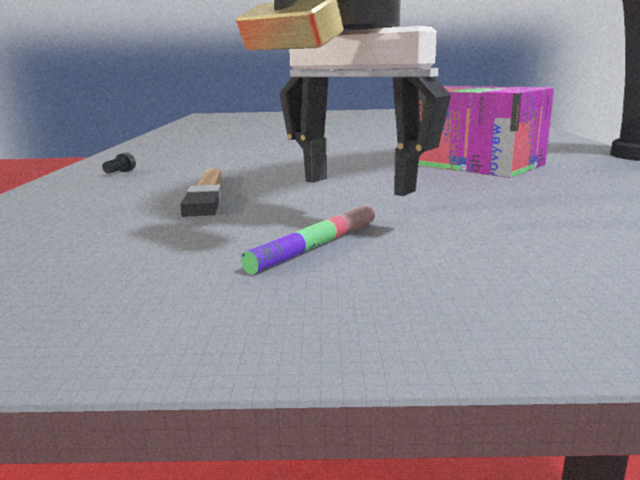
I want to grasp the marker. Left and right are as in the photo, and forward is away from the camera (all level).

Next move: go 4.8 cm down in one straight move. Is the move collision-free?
No.
